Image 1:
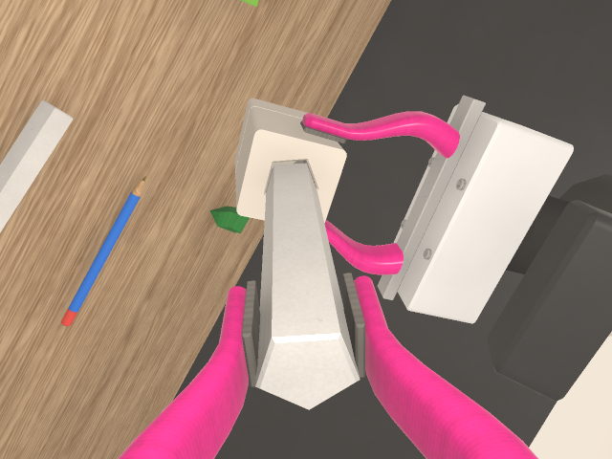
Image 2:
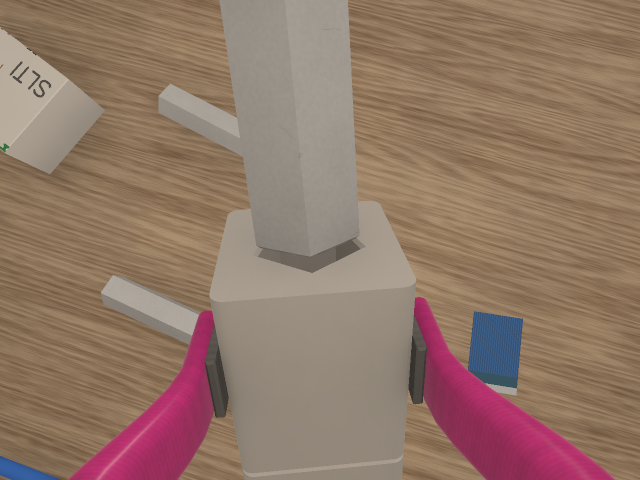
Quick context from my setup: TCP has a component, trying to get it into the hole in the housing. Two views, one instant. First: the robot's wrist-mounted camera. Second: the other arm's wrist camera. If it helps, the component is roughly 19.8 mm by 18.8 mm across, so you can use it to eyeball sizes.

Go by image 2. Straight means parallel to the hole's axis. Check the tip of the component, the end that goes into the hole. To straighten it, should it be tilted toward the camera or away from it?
Away from it
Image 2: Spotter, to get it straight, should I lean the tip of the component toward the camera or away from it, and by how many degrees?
Away from the camera, 5°
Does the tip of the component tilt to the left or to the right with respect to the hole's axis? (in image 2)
right
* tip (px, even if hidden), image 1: (291, 184)
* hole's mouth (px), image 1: (291, 183)
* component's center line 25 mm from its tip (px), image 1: (293, 211)
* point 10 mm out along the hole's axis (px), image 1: (294, 192)
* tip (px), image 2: (307, 237)
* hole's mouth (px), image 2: (308, 242)
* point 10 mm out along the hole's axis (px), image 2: (305, 195)
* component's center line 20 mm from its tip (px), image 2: (297, 135)
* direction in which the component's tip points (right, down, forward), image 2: [0.08, 0.91, 0.40]
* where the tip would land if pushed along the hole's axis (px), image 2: (307, 241)
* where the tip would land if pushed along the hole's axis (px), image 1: (291, 183)
